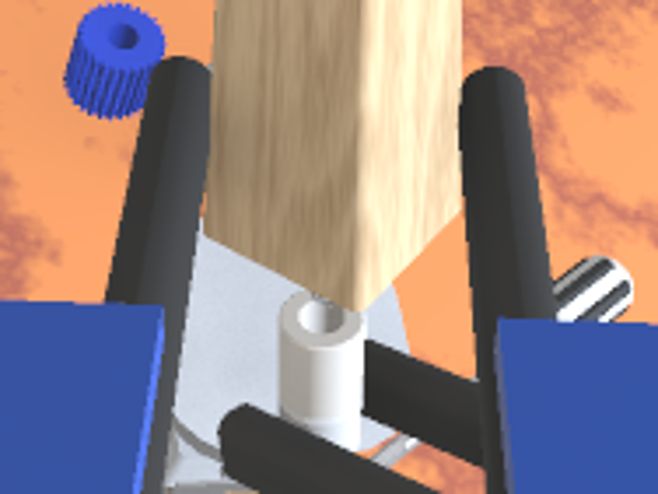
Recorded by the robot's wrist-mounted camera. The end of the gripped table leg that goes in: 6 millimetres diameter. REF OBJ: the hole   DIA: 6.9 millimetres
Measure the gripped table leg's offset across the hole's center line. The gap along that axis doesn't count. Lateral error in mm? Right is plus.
1 mm
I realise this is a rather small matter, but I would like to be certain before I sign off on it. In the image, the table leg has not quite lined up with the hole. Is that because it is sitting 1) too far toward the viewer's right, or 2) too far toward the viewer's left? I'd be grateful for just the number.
1
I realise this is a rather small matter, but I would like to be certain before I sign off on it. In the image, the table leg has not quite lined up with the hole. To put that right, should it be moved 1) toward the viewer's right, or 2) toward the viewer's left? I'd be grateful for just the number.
2
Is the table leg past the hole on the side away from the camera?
No
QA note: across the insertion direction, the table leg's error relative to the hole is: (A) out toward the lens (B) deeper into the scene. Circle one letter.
A
